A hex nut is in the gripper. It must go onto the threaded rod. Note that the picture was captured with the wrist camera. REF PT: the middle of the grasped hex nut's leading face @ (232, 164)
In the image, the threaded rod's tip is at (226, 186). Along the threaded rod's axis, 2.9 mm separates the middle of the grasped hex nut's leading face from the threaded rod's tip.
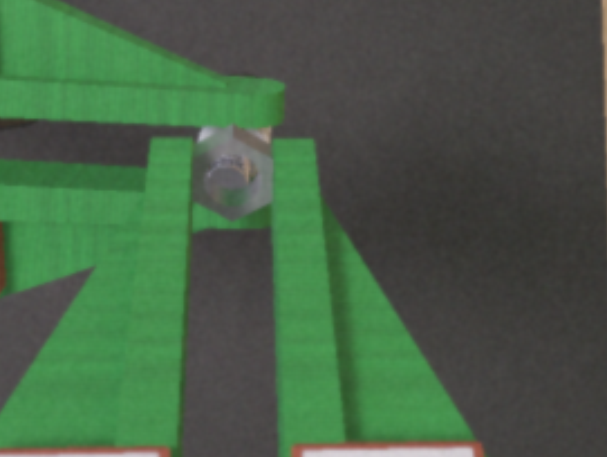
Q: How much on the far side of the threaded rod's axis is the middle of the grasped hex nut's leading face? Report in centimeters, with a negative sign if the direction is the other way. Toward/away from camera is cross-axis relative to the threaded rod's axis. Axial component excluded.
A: -0.42
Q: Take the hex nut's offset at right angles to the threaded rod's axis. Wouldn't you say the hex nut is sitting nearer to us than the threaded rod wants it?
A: Yes
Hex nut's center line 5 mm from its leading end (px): (232, 180)
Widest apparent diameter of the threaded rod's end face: 45 px
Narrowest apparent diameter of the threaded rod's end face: 41 px
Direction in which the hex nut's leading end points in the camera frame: [-0.06, -0.33, 0.94]
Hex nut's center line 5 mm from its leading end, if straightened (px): (230, 177)
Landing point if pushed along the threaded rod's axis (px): (234, 156)
